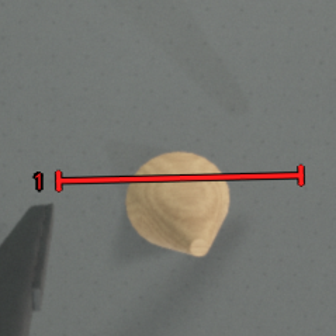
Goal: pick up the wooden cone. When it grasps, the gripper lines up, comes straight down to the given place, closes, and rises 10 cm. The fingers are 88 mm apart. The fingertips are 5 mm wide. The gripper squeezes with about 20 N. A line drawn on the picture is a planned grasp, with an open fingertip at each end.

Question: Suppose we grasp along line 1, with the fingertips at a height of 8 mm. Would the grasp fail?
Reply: Yes
